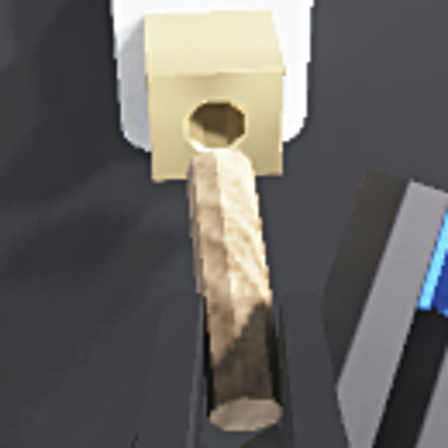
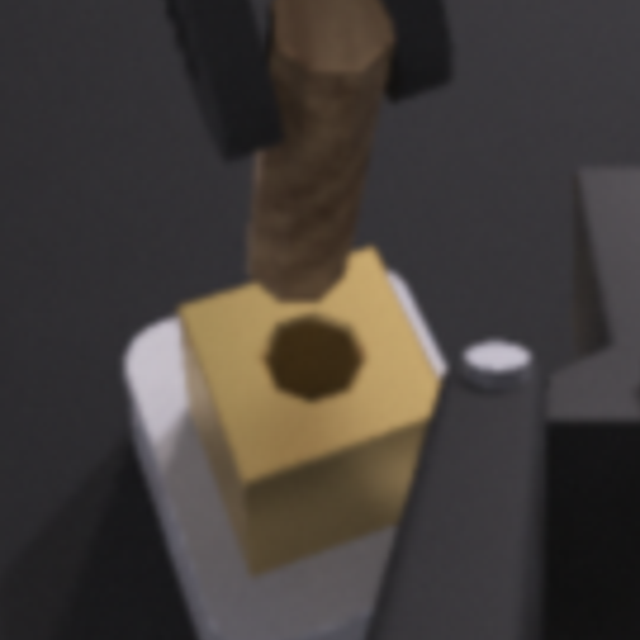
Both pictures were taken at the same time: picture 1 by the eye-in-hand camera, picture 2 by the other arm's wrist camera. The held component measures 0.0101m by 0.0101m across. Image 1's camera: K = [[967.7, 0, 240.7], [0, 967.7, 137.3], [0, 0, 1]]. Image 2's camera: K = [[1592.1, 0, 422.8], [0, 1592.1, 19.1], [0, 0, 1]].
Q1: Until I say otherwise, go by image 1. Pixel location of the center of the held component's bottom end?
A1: [218, 167]

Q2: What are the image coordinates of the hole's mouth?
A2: [216, 127]

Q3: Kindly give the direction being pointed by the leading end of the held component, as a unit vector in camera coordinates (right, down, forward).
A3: [-0.10, -0.75, 0.66]

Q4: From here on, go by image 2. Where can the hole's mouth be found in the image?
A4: [313, 357]

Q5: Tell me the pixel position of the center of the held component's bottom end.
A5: [296, 260]

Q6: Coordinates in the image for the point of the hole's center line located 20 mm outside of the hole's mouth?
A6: [311, 246]

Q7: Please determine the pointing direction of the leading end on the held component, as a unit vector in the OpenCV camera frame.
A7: [-0.13, 0.58, 0.81]

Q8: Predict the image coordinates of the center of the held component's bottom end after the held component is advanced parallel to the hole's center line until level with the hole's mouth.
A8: [298, 340]

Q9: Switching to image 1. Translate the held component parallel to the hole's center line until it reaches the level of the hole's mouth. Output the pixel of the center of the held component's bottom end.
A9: [212, 115]

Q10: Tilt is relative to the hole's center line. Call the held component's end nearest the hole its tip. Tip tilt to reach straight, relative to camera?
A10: 11.3° away from the camera.

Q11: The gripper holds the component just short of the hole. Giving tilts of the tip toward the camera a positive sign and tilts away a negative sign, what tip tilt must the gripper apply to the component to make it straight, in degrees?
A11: -11.3°

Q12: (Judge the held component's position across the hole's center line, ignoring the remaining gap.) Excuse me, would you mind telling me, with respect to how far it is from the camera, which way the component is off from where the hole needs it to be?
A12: Too near the camera

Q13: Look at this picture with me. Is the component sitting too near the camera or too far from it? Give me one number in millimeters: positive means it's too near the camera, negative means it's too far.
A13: +2.7 mm
